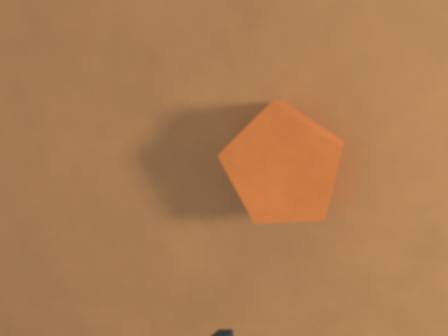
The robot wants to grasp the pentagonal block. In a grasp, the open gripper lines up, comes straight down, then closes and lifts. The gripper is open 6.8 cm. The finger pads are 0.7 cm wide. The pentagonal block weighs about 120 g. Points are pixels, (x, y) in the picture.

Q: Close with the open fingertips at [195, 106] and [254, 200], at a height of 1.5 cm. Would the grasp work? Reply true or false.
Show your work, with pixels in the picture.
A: Way in: a finger hits the pentagonal block at [246, 209].
Answer: false
